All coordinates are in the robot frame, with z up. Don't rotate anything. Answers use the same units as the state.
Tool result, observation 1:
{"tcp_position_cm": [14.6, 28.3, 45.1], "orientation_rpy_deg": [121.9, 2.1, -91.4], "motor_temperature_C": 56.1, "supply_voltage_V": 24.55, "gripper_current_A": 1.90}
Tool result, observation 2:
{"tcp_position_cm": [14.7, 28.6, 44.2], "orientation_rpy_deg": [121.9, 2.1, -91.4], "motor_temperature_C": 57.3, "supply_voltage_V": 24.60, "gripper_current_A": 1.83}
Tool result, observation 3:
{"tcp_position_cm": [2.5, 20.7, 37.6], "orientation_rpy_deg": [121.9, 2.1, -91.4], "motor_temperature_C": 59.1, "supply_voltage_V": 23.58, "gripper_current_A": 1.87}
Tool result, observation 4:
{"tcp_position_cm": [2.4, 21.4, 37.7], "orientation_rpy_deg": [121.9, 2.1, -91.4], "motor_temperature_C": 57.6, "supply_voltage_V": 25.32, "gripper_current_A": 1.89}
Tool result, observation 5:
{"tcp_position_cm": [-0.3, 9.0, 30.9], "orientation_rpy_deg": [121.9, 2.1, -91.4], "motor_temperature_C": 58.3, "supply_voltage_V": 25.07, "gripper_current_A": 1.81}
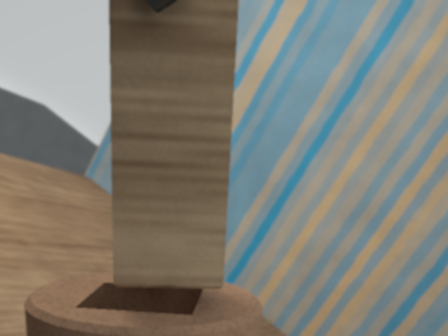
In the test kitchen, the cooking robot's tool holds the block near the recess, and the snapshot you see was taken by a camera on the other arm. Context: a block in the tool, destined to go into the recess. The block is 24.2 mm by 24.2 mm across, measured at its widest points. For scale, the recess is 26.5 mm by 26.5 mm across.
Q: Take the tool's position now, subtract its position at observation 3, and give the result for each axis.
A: [-2.8, -11.7, -6.7]
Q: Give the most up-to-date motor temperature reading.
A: 58.3 C
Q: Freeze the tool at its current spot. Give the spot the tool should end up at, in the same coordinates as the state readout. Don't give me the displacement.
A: [-0.3, 9.0, 30.9]
